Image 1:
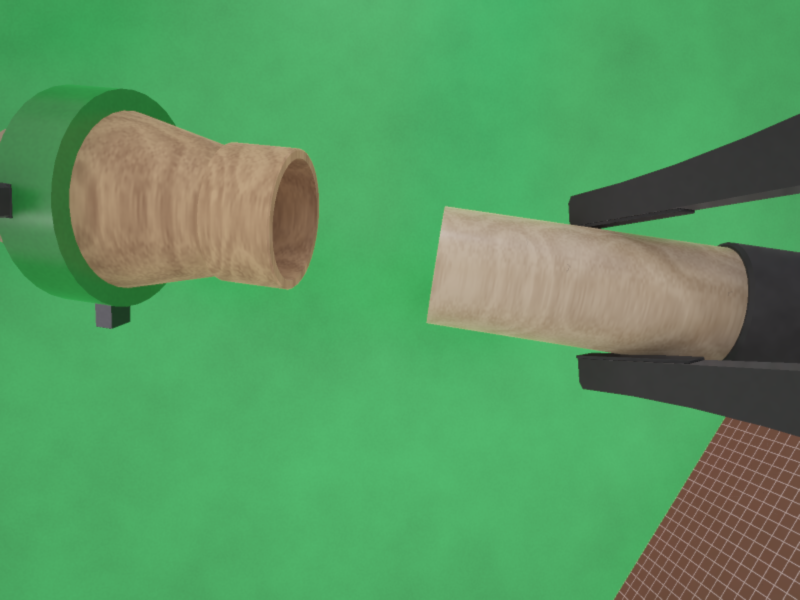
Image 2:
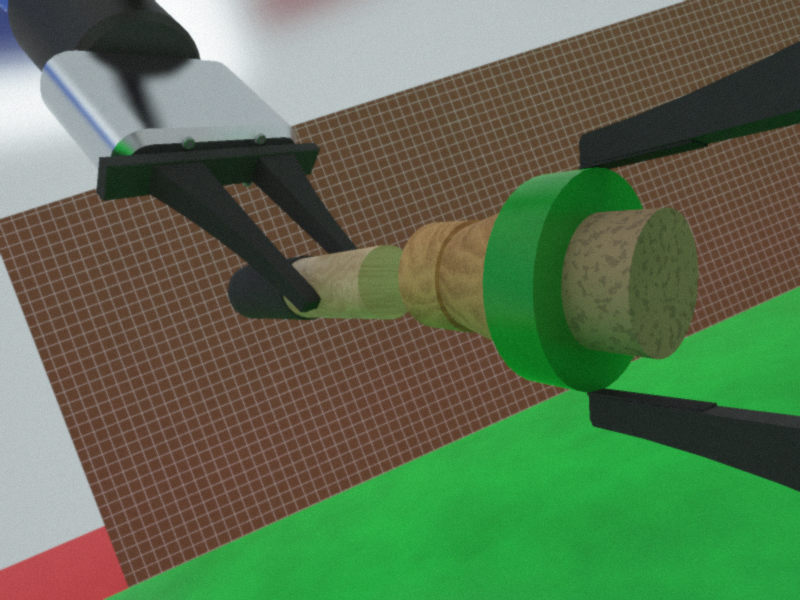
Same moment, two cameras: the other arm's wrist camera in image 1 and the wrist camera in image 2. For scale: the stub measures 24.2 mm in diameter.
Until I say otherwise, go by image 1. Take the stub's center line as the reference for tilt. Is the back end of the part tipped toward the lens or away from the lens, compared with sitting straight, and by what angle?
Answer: Away from the lens, 5°
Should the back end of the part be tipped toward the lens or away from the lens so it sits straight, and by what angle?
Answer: Toward the lens, 5°
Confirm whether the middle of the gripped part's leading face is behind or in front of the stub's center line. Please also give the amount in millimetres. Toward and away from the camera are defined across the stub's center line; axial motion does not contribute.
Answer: In front, 2 mm
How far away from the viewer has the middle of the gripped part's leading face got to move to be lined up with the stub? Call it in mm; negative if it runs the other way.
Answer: 2
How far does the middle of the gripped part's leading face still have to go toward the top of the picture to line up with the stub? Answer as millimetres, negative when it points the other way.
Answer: -5
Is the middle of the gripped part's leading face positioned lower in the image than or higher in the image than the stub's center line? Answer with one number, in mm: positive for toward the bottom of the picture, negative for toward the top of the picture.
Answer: -5
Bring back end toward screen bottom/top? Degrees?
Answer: Toward screen top, 2°
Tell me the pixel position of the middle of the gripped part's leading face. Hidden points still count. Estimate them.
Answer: [297, 220]
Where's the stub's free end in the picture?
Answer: [435, 265]
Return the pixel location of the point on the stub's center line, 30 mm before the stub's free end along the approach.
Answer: [293, 243]
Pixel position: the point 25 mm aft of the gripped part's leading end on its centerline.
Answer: [185, 207]
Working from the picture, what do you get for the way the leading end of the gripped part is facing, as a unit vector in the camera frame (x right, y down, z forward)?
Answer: [0.98, 0.13, -0.15]
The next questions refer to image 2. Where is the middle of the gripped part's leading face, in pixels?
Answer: [437, 275]
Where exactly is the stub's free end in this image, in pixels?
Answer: [389, 282]
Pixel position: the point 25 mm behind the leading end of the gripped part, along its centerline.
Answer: [510, 277]
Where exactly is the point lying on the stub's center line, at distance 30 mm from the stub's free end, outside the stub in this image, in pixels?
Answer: [452, 277]
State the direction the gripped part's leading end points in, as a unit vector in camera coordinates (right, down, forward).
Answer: [-0.64, -0.06, 0.77]
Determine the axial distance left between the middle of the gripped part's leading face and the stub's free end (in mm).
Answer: 30 mm
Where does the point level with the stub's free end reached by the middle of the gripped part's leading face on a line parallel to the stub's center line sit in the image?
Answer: [376, 279]
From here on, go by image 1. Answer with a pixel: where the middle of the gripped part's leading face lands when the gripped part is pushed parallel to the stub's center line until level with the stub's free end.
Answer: [439, 242]
